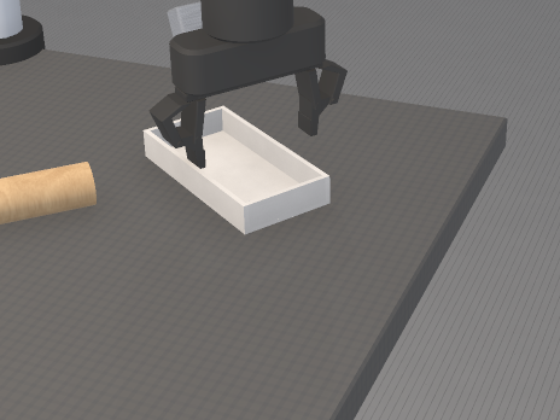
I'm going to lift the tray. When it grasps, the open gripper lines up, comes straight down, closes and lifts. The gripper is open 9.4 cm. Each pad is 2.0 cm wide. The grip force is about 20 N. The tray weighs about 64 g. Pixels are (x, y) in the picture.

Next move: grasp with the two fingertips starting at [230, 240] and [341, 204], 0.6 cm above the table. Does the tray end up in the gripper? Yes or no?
No
